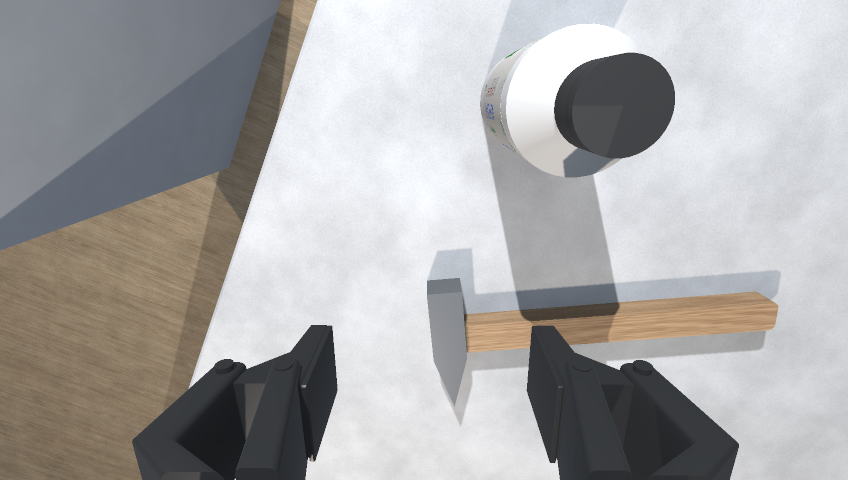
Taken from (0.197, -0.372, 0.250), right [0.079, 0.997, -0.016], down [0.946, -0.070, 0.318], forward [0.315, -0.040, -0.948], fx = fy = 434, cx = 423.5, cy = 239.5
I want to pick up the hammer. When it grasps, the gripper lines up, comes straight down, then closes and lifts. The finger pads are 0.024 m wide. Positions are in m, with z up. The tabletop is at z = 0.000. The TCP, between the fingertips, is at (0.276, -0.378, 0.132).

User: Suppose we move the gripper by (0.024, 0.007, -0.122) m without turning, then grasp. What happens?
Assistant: It's held firmly, and lifts cleanly.

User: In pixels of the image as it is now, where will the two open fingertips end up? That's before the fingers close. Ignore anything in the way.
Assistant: (395, 275) and (497, 275)

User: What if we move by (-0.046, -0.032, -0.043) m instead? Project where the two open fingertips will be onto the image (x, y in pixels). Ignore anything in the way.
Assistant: (257, 195) and (418, 194)

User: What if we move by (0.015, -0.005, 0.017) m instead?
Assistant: (314, 438) and (525, 439)

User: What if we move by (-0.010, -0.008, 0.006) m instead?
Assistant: (299, 341) and (505, 341)

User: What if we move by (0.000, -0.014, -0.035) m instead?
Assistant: (318, 309) and (474, 309)

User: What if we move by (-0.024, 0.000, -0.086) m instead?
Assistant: (365, 213) and (490, 213)

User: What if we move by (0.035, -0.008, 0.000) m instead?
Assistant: (327, 446) and (505, 447)

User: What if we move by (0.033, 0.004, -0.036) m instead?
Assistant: (374, 375) and (521, 375)

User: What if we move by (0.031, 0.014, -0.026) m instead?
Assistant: (396, 386) and (552, 387)
